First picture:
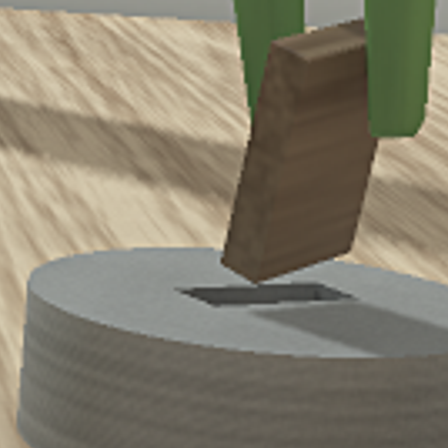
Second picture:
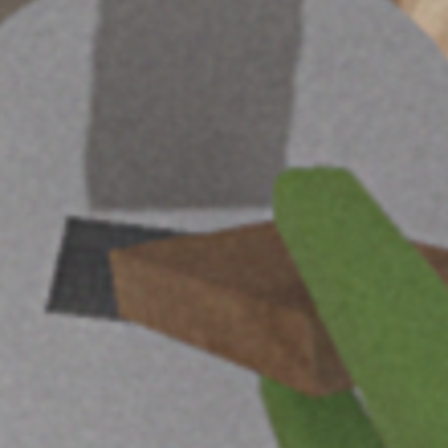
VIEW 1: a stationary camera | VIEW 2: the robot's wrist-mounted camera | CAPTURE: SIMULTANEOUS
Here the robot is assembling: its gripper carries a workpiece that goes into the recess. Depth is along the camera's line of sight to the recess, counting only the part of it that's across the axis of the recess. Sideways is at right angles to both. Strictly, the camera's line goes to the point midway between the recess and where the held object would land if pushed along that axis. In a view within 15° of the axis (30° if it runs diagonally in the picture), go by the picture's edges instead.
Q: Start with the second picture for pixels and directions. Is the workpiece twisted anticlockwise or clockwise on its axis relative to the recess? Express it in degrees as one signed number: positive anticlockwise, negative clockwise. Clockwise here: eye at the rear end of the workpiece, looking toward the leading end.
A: 16.3
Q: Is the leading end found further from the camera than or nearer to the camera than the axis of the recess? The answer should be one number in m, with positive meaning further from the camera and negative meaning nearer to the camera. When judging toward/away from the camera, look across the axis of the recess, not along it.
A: -0.002
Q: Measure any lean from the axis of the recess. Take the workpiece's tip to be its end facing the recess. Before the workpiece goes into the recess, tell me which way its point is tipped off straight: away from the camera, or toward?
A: Away
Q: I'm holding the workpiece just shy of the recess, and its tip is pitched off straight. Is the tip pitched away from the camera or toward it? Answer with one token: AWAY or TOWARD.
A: AWAY
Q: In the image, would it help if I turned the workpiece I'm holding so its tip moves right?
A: Yes
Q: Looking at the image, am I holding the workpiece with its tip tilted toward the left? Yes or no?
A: Yes
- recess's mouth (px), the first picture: (267, 294)
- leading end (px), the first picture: (285, 259)
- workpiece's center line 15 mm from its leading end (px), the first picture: (314, 141)
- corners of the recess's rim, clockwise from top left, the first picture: (172, 289), (316, 282), (360, 298), (215, 306)
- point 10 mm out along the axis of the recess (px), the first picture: (275, 209)
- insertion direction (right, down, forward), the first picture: [-0.07, 0.98, 0.20]
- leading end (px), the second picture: (208, 264)
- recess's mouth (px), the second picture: (168, 278)
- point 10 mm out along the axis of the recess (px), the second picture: (219, 333)
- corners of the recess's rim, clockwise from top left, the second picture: (66, 215), (293, 245), (268, 340), (44, 312)
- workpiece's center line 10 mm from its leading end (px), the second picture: (276, 285)
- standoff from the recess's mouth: 0.005 m
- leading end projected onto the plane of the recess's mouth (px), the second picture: (183, 240)
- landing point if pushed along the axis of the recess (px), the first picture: (281, 301)
